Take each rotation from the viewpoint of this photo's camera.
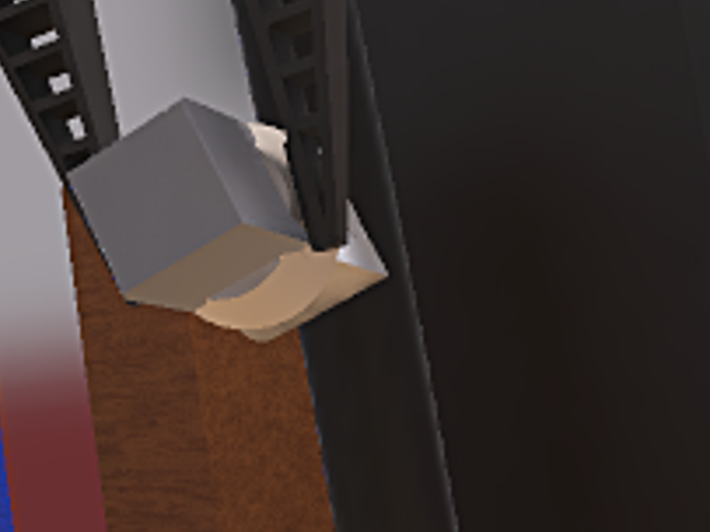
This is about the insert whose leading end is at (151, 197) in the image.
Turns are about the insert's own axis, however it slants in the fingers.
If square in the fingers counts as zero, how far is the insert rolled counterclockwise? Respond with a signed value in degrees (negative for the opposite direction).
14
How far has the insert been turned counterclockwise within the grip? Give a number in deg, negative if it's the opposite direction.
14
